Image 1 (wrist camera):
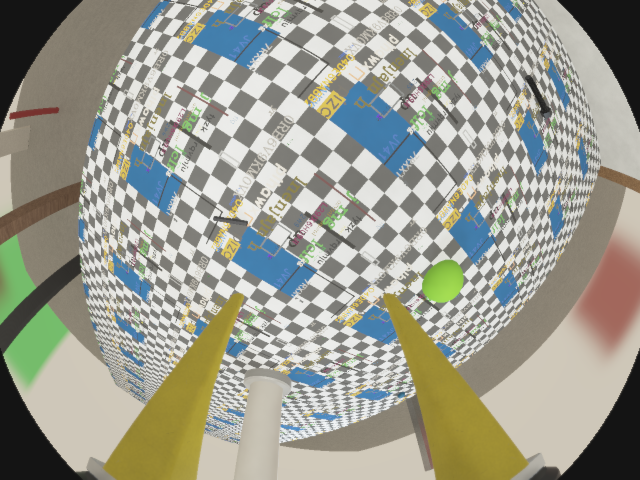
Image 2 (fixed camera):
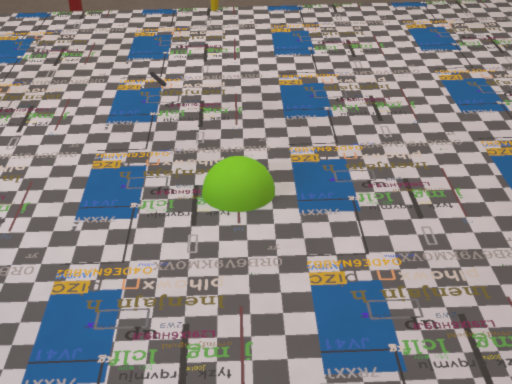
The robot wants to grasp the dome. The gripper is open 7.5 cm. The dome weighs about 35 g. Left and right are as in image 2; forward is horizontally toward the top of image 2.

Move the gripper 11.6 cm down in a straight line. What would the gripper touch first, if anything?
The table
